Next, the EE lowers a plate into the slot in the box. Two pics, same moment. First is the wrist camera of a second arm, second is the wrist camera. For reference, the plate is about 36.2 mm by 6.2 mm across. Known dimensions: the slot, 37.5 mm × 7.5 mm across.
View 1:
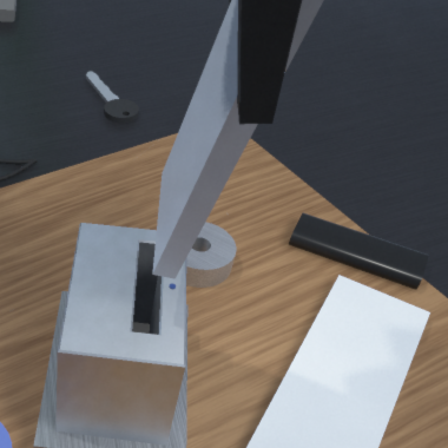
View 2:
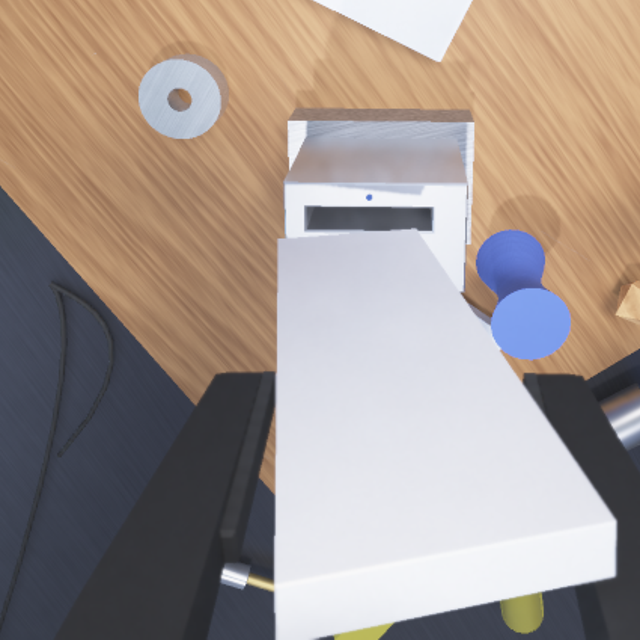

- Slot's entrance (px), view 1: [148, 284]
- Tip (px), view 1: [168, 223]
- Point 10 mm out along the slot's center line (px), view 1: [152, 260]
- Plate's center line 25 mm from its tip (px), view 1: [194, 166]
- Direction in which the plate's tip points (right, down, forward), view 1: [-0.13, 0.52, 0.84]
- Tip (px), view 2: [348, 245]
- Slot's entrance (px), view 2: [369, 219]
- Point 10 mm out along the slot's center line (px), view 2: [367, 235]
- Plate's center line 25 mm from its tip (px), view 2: [361, 284]
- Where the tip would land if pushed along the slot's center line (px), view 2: [355, 209]
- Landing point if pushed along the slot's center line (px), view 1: [159, 275]
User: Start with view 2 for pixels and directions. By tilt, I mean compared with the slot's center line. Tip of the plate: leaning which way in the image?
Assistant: Left
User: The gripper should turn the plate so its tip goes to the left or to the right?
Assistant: So the tip goes to the right.
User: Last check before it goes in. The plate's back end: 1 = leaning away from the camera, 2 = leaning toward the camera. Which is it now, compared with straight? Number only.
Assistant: 2
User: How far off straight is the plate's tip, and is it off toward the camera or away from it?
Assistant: 10°, away from the camera
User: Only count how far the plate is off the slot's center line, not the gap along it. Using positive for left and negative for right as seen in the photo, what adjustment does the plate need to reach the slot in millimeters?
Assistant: -5 mm
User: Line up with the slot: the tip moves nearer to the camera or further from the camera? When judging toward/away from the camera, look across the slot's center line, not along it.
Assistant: Further
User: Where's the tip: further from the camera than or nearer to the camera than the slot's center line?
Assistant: Nearer
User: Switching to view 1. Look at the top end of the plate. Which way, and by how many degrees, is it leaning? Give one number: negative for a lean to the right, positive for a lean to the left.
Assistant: -9°
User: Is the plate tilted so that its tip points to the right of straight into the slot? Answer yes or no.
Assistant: no
